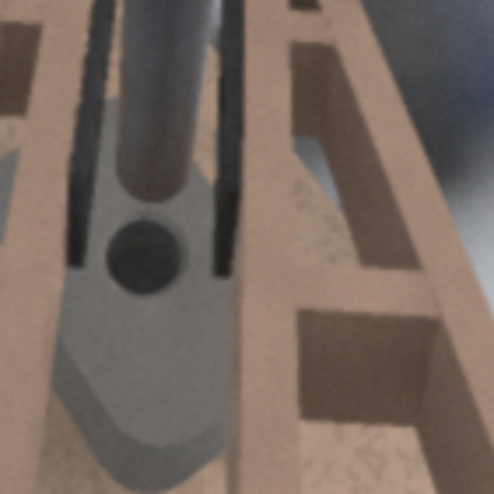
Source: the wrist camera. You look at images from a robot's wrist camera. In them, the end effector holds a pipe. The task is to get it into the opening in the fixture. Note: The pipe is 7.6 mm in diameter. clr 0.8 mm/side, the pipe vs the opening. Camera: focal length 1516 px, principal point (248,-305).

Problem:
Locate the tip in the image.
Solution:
(153,166)
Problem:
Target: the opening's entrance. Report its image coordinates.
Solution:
(144,254)
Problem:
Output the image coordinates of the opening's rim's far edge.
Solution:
(150,217)
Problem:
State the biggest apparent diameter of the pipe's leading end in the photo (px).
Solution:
76 px
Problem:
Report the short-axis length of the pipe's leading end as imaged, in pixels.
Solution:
73 px
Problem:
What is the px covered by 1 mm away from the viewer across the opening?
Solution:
8.3
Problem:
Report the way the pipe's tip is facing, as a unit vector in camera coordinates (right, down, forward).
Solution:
[-0.08, 0.64, 0.77]
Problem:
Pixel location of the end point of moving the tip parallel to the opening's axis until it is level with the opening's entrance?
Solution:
(132,298)
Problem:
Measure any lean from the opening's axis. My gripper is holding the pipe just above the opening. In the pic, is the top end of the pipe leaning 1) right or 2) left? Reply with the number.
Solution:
2
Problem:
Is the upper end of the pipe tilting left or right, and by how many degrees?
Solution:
Left, 2 degrees
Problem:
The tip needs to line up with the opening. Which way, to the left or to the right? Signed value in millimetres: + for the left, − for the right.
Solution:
-0.6
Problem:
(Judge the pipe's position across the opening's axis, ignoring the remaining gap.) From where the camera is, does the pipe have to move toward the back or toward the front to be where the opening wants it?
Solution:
back
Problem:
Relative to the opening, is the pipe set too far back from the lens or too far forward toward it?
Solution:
Too far forward toward the lens, 5.4 mm.
